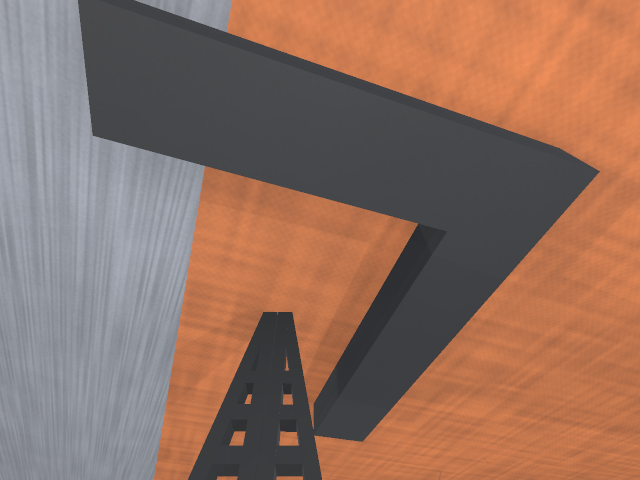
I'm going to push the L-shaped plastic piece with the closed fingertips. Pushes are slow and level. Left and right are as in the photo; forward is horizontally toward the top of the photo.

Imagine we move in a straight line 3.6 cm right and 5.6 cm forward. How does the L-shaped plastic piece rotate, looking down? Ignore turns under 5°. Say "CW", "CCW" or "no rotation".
CW

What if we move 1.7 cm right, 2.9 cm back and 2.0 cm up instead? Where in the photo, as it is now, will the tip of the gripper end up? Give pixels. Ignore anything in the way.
(333, 431)

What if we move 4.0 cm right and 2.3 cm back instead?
(398, 360)

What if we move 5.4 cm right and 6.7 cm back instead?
(416, 420)

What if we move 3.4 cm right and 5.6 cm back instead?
(371, 407)

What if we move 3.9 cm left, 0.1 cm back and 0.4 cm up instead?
(143, 330)
